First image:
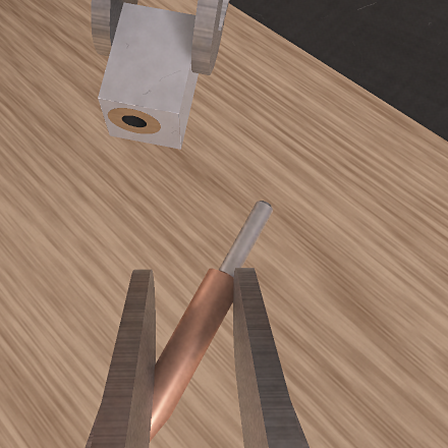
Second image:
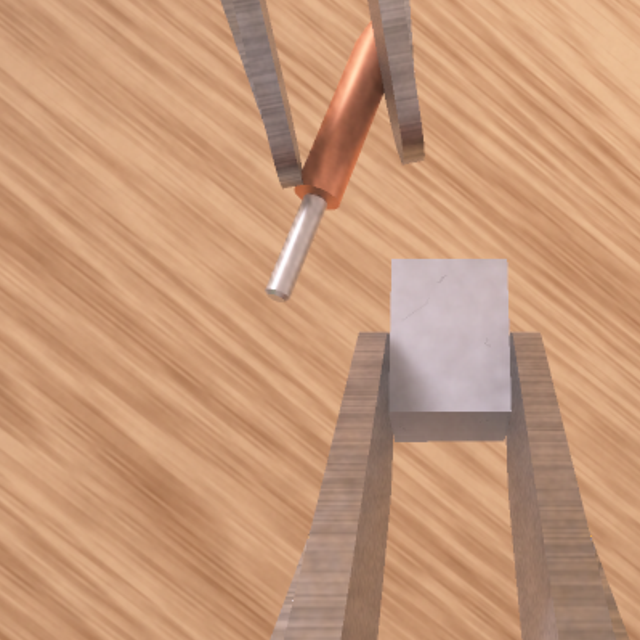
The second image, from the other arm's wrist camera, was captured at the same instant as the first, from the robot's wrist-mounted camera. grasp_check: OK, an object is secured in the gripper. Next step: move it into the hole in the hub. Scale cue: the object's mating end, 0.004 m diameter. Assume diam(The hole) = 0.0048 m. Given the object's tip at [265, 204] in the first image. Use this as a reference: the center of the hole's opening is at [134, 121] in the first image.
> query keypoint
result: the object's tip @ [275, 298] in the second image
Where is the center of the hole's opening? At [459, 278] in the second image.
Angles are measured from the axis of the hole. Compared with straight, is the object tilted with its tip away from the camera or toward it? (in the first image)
It's tilted with its tip toward the camera.

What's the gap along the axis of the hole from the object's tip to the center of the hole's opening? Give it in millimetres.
4 mm

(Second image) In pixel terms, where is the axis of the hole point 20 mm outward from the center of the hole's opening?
[458, 146]

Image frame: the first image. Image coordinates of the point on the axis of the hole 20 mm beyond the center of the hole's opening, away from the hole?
[108, 222]

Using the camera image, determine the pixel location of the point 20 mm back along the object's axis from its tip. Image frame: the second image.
[321, 186]

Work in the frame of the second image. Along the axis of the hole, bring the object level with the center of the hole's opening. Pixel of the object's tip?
[274, 326]

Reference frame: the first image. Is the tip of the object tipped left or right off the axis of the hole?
Right

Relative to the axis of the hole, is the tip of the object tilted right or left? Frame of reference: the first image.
Right

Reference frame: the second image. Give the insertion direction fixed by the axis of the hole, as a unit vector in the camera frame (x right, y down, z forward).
[0.00, 0.92, -0.38]

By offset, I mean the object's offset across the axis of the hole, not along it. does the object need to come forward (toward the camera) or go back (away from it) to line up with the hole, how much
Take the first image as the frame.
forward, 17 mm

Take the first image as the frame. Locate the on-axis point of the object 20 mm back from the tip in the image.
[220, 286]

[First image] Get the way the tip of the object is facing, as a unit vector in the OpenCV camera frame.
[0.49, -0.85, 0.21]

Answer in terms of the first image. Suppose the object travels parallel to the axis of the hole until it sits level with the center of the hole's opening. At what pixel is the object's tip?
[269, 184]

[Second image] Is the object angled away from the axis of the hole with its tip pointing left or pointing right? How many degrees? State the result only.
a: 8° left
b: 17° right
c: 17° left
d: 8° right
c

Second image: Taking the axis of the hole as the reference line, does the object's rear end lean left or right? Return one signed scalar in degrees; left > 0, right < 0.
-17
